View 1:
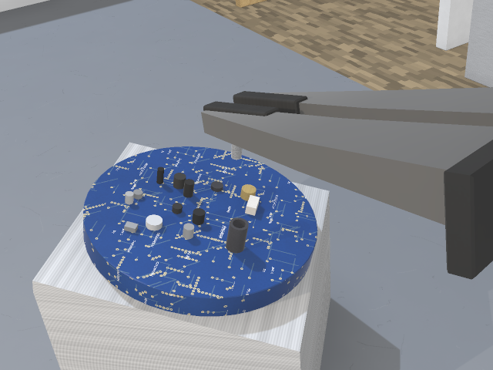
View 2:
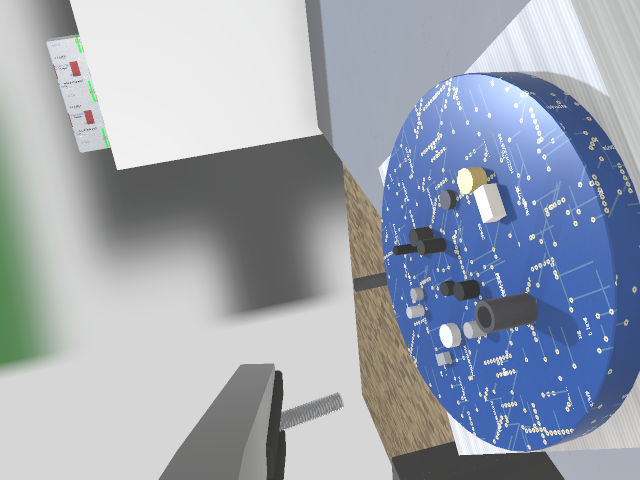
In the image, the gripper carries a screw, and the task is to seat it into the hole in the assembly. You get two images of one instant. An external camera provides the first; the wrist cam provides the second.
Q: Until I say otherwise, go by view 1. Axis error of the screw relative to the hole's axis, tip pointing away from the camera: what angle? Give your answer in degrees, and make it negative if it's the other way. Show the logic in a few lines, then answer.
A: Tip at (236, 156)
10 mm back along its center line: (237, 134)
If it were straight, that would be at (239, 133)
The difference has a component of 1.4 px toward the camera
At about 1.47 px/mm, that's 1.4 / 1.47 = 1.0 mm
Its back end leans asin(1.0 / 10) = 6° that way, so its tip points away from the camera
=> 6
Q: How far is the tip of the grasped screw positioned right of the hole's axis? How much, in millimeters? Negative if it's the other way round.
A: -5.6
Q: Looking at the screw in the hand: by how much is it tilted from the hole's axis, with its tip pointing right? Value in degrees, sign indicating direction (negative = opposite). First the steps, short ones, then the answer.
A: Tip at (236, 156)
10 mm back along its center line: (237, 134)
If it were straight, that would be at (239, 133)
The difference has a component of 2.1 px left
At about 2.79 px/mm, that's 2.1 / 2.79 = 0.8 mm
Its back end leans asin(0.8 / 10) = 5° that way, so its tip points right
=> 5
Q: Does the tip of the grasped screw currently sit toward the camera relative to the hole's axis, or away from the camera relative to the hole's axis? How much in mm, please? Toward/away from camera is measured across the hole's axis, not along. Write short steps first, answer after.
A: View 1: tip at (236, 156), hole at (239, 223)
View 2: tip at (340, 400), hole at (484, 317)
Let g be the gap along the axis, d the offset away from view 1's camera, and s the offset to the right in view 1
s ≈ -5.6 mm
In view 1 it looks 24.1 mm out along the axis: 0.77 g + 0.64 d + 0.01 s = 24.1
In view 2 it looks 11.7 mm across the axis (down is positive): -0.97 d - 0.22 s = 11.7
Solving: g = 40.3 mm, d = -10.8 mm
=> Toward, 10.8 mm
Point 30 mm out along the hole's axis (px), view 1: (249, 165)
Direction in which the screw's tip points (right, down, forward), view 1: [-0.06, 0.75, 0.65]
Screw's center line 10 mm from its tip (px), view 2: (299, 415)
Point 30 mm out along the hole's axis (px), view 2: (375, 339)
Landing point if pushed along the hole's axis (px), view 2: (488, 365)
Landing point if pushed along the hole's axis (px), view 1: (222, 238)
